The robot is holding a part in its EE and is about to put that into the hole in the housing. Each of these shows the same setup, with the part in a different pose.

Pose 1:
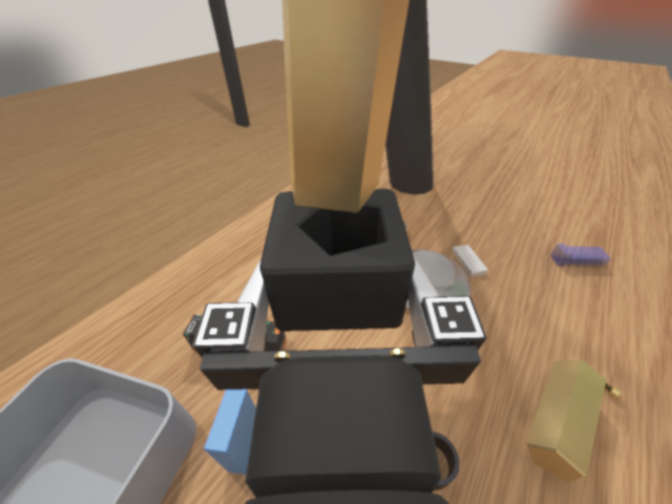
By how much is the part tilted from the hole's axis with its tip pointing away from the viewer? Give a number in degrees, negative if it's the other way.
-2

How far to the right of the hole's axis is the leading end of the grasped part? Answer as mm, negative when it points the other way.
-5.1

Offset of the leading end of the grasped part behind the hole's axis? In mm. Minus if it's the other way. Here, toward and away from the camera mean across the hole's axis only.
5.1

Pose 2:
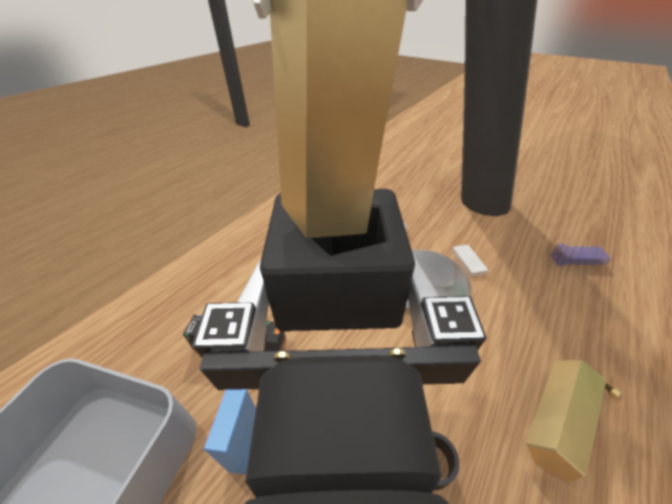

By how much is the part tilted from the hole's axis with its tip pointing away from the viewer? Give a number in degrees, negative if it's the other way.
0

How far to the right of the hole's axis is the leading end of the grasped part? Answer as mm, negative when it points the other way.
-6.7

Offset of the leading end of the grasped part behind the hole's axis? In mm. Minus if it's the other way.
0.4

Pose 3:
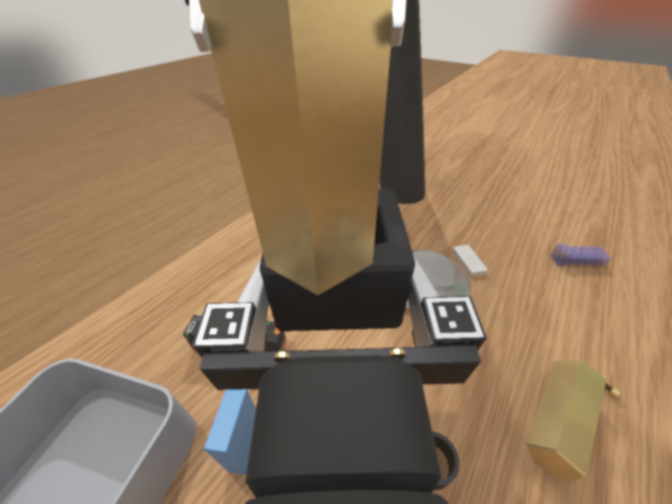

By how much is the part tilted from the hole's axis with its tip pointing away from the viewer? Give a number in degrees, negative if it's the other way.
0

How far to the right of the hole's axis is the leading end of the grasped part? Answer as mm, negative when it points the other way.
-10.3

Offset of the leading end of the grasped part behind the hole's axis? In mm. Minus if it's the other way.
-21.2

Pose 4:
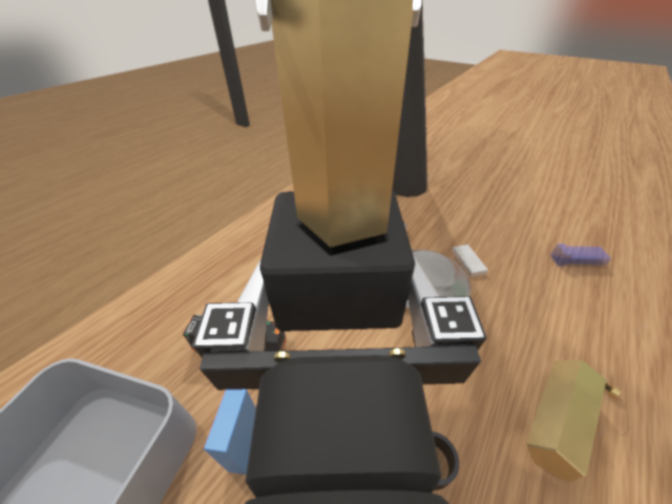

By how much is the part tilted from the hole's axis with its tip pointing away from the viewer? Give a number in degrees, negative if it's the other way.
0

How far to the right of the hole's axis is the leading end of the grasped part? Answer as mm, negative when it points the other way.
0.0

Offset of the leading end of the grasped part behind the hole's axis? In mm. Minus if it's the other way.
0.0

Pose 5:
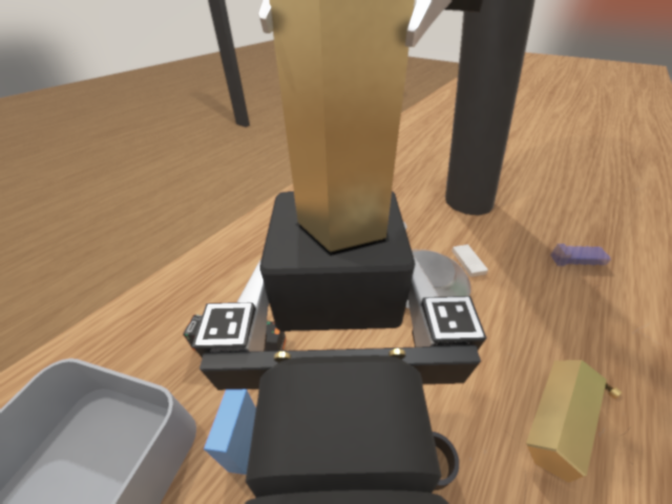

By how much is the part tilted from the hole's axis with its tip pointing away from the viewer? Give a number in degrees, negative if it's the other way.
0

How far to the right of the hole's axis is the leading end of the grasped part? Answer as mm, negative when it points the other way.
-0.1

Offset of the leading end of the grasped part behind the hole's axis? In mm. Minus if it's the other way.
-0.1
